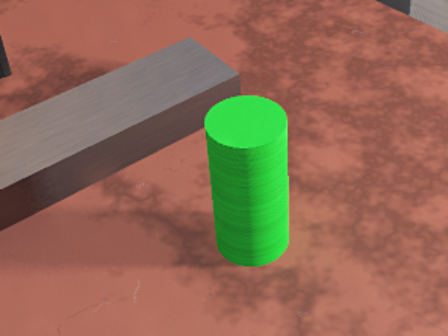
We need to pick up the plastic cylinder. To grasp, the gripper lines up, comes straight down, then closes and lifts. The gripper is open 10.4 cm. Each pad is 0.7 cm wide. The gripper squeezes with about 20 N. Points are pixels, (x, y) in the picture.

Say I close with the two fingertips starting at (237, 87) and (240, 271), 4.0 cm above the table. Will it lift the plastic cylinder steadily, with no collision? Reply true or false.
true
